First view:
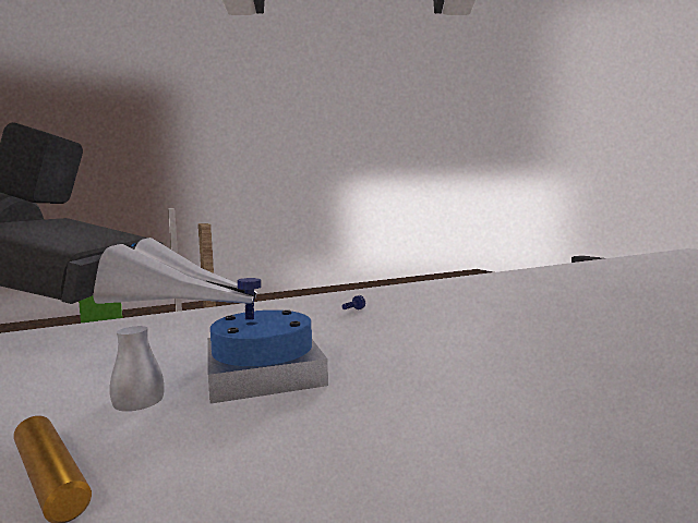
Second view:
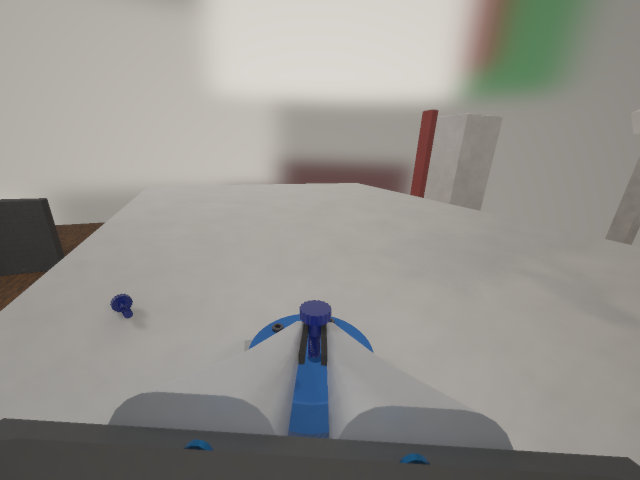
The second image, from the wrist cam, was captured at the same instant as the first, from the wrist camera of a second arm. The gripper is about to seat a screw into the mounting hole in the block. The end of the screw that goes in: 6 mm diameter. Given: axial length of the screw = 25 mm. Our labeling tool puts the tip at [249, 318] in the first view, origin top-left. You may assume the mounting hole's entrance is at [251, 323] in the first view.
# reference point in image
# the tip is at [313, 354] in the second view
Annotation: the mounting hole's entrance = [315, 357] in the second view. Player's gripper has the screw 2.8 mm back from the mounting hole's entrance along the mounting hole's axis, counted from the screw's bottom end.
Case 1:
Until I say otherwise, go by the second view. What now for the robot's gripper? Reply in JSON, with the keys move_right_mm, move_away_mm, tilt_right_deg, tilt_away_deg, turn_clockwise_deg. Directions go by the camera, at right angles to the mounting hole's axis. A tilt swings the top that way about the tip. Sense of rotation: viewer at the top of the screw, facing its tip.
{"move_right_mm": 0.8, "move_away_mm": 1.4, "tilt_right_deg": 0, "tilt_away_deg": -2, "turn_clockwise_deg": 0}
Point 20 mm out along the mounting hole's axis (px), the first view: [250, 292]
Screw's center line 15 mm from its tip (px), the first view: [249, 295]
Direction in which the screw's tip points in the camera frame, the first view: [-0.02, 0.99, 0.14]
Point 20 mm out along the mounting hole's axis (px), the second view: [316, 322]
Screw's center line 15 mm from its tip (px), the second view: [314, 327]
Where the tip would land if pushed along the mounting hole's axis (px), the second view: [313, 359]
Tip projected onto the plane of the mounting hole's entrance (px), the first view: [249, 323]

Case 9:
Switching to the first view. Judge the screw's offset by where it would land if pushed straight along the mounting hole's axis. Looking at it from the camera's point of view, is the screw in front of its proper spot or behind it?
behind

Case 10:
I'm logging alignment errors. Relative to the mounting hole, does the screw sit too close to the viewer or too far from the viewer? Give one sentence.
It sits too far from the viewer.
